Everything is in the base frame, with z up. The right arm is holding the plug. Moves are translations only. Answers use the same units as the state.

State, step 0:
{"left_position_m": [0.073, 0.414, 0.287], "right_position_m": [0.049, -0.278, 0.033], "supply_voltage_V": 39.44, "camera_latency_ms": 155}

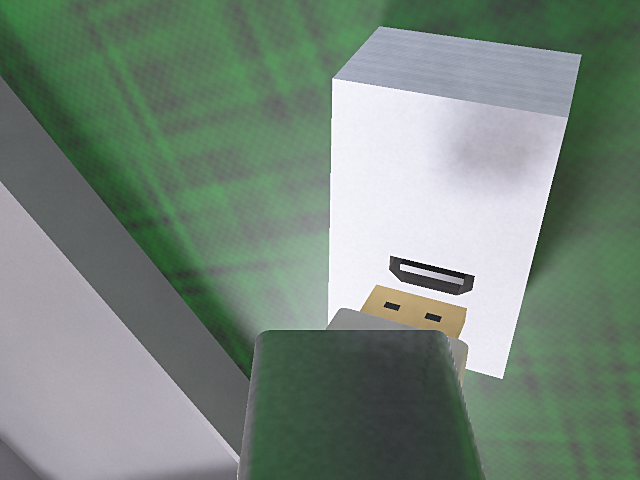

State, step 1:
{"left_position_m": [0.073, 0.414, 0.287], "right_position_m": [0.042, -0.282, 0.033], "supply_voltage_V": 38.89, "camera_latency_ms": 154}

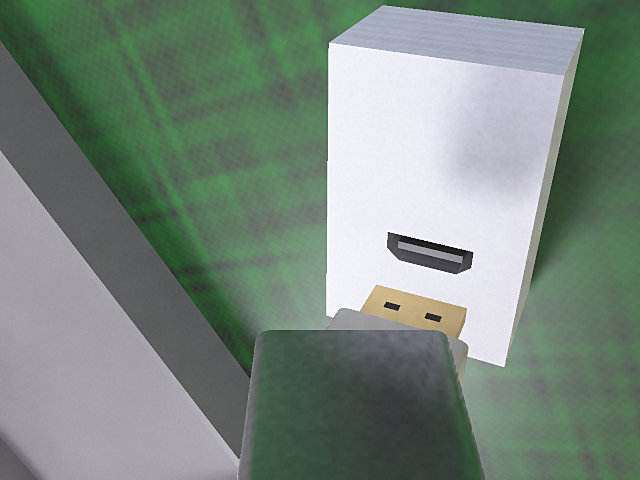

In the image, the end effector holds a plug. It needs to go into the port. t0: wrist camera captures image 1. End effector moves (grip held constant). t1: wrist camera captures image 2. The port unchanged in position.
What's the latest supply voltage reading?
38.89 V
